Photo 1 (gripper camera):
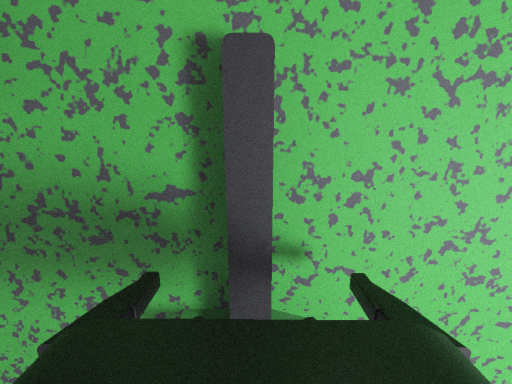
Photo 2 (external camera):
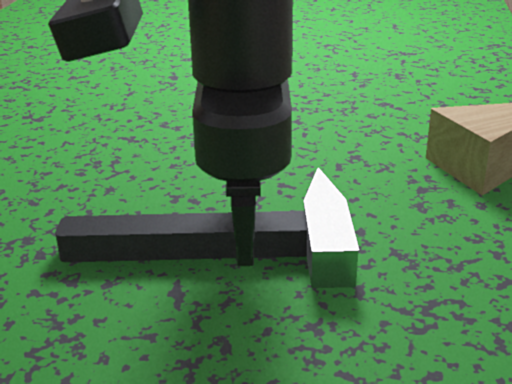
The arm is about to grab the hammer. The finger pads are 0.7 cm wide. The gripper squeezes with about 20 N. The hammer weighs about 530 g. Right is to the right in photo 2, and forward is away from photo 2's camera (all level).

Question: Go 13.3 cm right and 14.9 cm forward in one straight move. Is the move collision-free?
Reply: No.
